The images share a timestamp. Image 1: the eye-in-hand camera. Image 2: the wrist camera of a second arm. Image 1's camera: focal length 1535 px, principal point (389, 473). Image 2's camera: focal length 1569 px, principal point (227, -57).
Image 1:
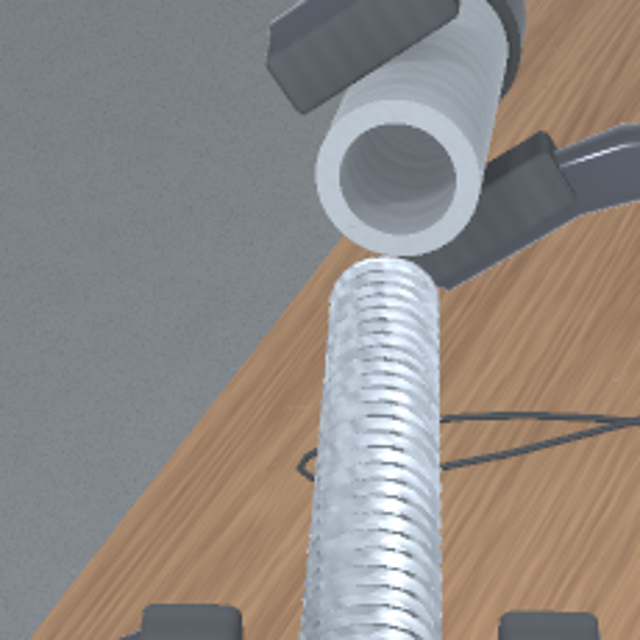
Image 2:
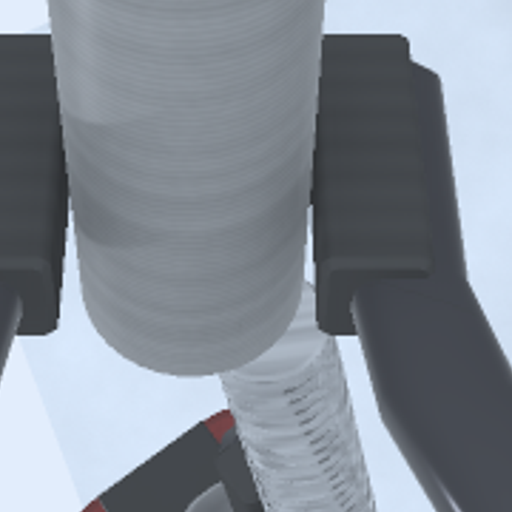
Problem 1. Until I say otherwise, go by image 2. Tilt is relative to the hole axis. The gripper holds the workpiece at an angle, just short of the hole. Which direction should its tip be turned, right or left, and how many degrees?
Right, 10 degrees
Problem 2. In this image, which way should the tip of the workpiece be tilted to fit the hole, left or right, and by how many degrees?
Right, 10 degrees
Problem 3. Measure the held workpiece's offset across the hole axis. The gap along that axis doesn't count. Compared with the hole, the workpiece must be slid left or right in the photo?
Left
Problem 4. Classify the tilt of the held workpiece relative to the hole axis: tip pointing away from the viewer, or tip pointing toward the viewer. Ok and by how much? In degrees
Away, 1 deg
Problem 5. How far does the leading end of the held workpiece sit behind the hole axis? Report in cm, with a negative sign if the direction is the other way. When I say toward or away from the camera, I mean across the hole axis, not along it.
+0.33
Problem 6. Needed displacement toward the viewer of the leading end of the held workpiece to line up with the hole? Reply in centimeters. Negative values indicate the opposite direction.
+0.33
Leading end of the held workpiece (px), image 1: (385, 299)
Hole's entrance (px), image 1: (397, 180)
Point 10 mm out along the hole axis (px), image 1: (383, 223)
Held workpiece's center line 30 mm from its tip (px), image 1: (375, 526)
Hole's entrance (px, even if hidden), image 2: (192, 274)
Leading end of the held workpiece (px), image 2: (267, 322)
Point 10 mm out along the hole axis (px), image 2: (193, 346)
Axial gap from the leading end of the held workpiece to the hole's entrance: 1.21 cm
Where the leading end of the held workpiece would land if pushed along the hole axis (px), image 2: (271, 235)
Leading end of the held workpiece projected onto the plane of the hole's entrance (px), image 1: (401, 244)
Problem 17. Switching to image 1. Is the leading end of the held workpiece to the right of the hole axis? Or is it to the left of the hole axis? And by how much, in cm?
Right, 0.22 cm
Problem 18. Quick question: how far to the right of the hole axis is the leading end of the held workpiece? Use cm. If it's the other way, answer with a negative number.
+0.22
